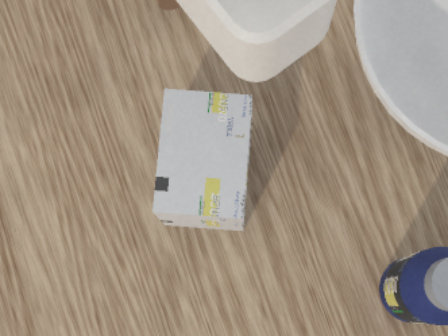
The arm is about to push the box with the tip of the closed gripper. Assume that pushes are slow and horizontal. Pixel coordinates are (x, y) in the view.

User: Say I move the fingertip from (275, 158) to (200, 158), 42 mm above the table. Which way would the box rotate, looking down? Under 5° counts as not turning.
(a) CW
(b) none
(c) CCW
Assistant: b
